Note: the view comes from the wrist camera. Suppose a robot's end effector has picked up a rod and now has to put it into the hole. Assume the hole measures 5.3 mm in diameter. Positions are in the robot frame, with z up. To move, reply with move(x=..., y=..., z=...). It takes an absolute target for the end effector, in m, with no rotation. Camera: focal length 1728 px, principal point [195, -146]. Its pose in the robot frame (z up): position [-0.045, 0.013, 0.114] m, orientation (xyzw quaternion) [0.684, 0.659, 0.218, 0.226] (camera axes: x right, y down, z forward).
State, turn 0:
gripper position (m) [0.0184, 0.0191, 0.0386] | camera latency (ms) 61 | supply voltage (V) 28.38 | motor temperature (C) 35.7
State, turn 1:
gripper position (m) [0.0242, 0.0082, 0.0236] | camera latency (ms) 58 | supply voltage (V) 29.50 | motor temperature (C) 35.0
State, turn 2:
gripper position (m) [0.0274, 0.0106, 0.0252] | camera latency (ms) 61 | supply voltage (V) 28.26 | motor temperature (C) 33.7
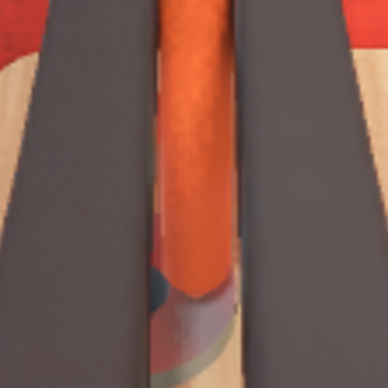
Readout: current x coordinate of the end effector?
0.0274

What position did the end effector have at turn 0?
[0.0184, 0.0191, 0.0386]

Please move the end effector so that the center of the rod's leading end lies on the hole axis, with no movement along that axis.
move(x=0.0272, y=0.0060, z=0.0249)

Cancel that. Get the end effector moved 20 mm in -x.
move(x=0.0074, y=0.0106, z=0.0252)
